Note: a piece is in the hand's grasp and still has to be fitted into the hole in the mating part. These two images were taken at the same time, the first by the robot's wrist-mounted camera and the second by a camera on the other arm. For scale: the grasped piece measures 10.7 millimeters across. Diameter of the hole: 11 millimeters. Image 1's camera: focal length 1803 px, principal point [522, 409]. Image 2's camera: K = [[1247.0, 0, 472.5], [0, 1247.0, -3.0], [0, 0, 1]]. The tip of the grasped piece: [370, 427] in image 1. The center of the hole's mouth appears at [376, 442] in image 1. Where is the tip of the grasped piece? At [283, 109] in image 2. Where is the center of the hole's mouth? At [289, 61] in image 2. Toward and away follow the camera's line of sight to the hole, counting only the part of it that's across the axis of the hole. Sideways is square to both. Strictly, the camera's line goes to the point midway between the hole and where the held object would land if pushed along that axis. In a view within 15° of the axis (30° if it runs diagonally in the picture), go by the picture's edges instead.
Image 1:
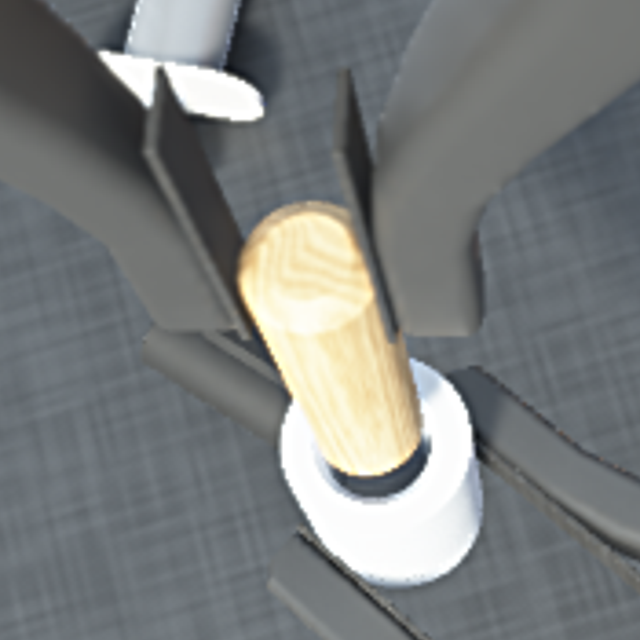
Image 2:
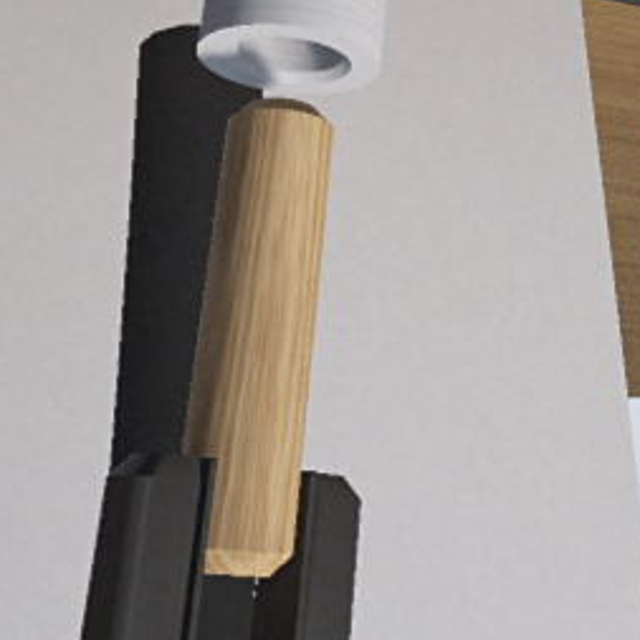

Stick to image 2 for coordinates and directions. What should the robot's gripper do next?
It's lined up and straight, so slide it straight in.
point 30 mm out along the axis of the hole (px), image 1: [337, 340]
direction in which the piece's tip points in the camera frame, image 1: [0.03, 0.30, 0.95]
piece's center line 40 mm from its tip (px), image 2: [232, 537]
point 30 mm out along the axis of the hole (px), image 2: [253, 359]
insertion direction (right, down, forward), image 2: [0.05, -0.90, 0.42]
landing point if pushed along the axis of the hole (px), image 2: [289, 61]
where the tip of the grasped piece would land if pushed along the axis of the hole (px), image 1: [376, 442]
